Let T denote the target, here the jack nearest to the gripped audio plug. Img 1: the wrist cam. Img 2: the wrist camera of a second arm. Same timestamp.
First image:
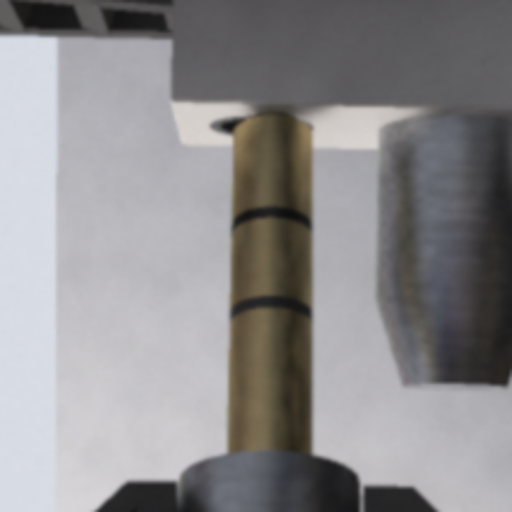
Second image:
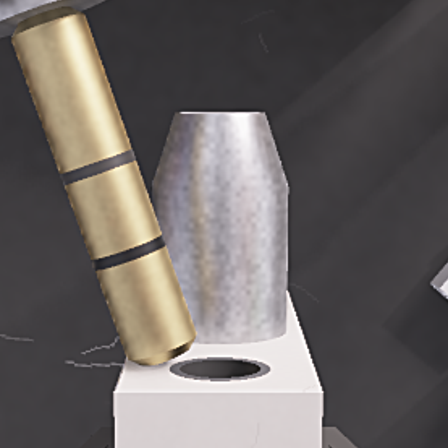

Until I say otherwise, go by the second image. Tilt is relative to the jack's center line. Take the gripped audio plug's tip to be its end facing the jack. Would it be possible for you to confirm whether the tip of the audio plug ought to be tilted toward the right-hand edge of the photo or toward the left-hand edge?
It ought to be tilted toward the left-hand edge.

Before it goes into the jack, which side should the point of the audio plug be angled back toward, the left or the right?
It should be angled back toward the left.

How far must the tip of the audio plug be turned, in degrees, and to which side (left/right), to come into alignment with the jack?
19.0 degrees, left

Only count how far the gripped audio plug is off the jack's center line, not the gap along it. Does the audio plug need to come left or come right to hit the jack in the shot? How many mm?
Right, 4.6 mm

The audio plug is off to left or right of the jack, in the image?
Left

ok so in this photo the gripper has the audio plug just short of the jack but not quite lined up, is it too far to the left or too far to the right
too far to the left

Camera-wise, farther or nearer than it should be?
Farther

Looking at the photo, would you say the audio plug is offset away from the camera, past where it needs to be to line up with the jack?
Yes

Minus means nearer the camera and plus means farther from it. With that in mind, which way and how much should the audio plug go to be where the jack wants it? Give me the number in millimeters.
-1.1 mm
